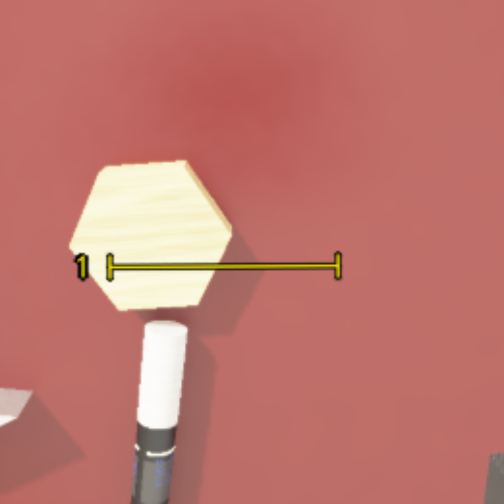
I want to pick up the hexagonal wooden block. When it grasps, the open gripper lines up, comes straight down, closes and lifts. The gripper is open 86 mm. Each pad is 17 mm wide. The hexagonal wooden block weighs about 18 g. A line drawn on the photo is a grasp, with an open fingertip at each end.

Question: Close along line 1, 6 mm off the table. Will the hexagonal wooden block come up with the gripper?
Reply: No.
